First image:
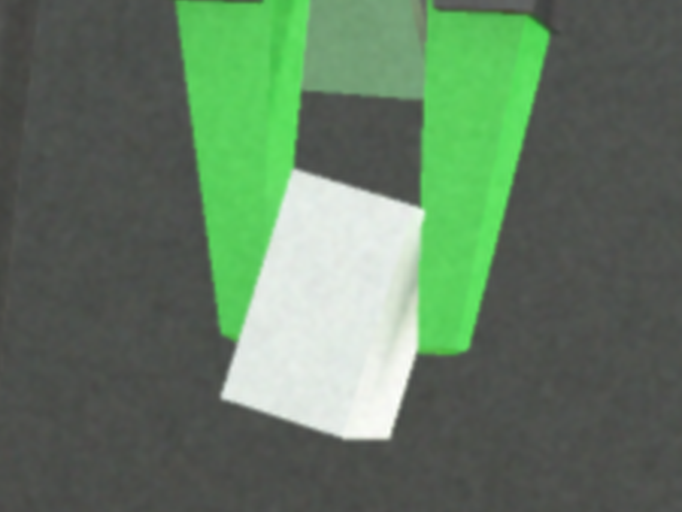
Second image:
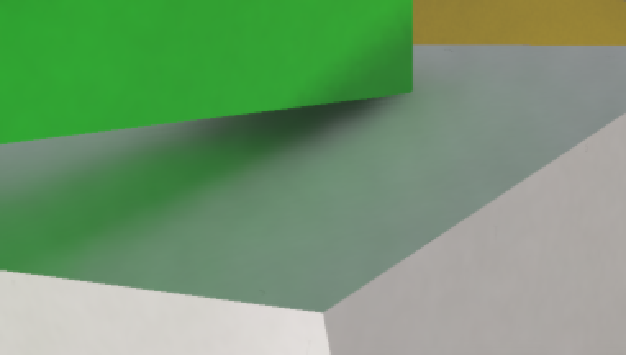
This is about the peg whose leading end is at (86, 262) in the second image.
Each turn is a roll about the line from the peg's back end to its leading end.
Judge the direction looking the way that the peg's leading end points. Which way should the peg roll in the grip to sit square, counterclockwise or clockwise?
Clockwise
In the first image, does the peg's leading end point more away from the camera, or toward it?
Toward
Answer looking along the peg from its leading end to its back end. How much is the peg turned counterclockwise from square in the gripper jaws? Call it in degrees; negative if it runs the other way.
-14
